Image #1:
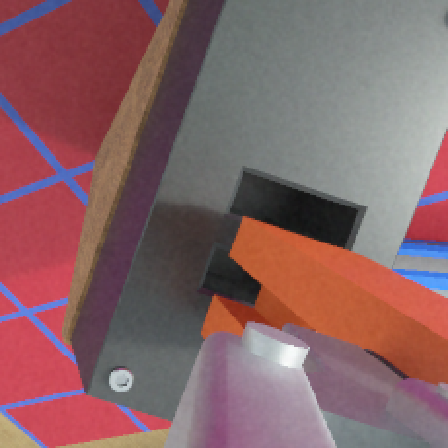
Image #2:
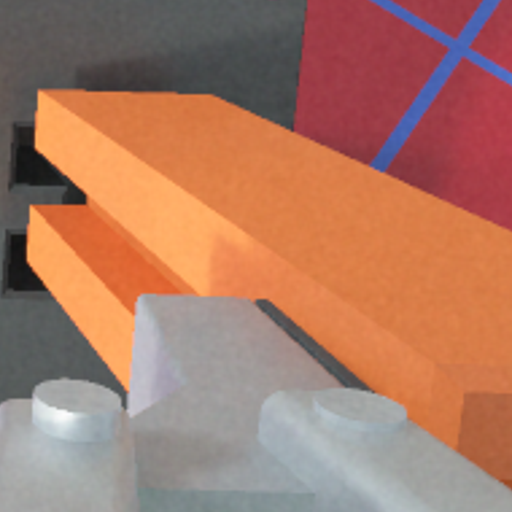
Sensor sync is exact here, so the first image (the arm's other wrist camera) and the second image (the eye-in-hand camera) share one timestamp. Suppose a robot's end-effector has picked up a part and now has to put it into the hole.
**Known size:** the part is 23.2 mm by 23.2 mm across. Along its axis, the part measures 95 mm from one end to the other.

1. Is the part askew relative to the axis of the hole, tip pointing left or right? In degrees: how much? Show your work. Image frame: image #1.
Tip at x=279, y=293
20 mm back along its center line: x=311, y=320
If it were straight, that would be at x=316, y=322
The difference has a component of 5.7 px left
At about 6.06 px/mm, that's 5.7 / 6.06 = 0.9 mm
Its rear end leans asin(0.9 / 20) = 3° that way, so its tip points right
=> right, 3°
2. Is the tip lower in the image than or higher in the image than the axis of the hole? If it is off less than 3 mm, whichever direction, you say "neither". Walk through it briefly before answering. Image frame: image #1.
Tip at x=279, y=293, hole at x=281, y=249
Gap along the axis ≈ 7.0 mm
Pushed straight in, it lands at x=268, y=284
Its miss has a component of 35.1 px down in the image
Scale that way ≈ 5.08 px/mm
Offset = 35.1 / 5.08 = 6.9 mm
=> lower
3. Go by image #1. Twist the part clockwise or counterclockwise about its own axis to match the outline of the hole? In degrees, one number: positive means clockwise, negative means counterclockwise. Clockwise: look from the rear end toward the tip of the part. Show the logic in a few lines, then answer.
Across its tip, its midline runs from x=259, y=344 to x=299, y=241
Matched to the hole, that would run from x=259, y=344 to x=299, y=241
So it's rolled about 0°
=> 0
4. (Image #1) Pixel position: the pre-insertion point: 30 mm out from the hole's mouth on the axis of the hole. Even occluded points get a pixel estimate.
x=340, y=284
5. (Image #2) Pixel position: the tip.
x=115, y=175
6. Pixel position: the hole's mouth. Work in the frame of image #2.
x=98, y=214
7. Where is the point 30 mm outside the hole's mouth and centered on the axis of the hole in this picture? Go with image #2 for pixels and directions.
x=161, y=283
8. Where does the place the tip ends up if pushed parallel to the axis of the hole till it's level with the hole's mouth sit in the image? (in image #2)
x=102, y=163
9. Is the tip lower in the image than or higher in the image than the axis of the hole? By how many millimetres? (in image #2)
higher, 7.3 mm
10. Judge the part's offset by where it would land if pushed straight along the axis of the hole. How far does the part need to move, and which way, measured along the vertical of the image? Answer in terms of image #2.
7.3 mm toward the bottom
